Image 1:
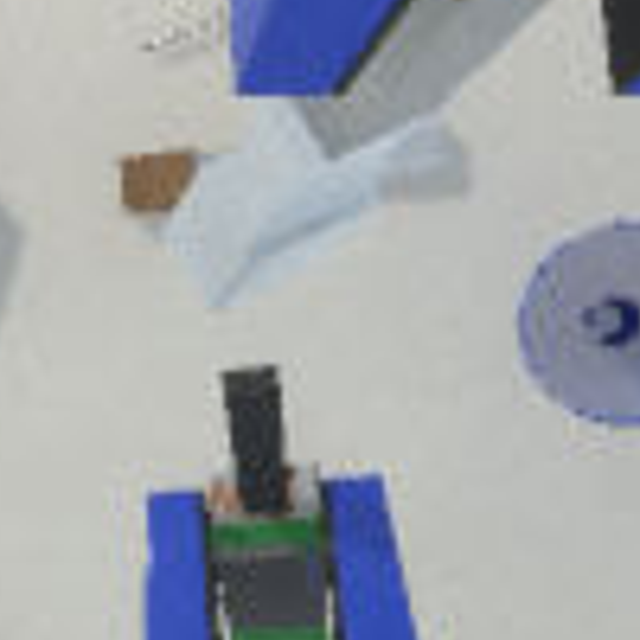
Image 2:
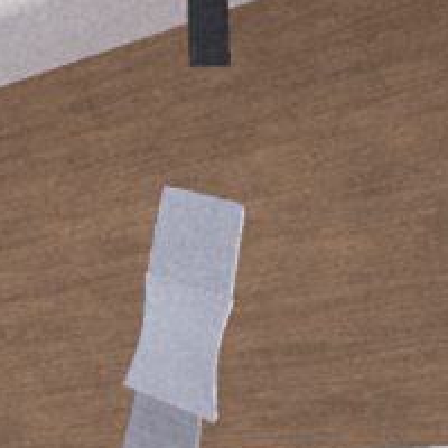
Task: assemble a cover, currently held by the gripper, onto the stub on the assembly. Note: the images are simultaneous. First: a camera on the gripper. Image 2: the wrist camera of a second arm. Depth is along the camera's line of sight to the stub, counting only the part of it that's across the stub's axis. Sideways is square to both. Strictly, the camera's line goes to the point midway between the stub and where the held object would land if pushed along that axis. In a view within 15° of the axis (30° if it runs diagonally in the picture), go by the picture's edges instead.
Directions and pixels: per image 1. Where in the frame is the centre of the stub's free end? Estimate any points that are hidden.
[250, 380]
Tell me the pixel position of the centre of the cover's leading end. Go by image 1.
[243, 244]
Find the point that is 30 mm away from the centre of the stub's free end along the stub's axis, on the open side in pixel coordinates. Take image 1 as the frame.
[233, 228]
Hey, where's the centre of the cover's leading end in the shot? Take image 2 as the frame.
[204, 199]
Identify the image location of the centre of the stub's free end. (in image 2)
[209, 66]
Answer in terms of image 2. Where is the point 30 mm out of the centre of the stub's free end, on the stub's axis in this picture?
[216, 245]
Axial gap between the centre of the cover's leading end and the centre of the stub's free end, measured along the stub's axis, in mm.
22.9 mm
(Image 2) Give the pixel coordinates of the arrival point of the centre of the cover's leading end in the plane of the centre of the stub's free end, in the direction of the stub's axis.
[199, 67]
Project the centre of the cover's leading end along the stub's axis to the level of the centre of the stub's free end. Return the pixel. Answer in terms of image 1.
[255, 357]
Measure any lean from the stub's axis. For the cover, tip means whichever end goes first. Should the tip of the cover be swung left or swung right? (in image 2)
It should be swung left.
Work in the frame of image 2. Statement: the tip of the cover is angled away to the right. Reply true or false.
true
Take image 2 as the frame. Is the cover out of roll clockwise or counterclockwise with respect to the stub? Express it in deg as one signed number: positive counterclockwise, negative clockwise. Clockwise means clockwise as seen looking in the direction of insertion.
27
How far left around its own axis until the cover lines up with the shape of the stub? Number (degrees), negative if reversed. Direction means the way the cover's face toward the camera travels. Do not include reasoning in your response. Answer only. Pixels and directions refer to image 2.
-27
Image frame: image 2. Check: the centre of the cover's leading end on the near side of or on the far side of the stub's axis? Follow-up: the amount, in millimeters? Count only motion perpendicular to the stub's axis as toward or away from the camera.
Far side, 2.2 mm
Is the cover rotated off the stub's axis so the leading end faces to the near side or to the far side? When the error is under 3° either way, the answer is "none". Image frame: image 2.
Far side
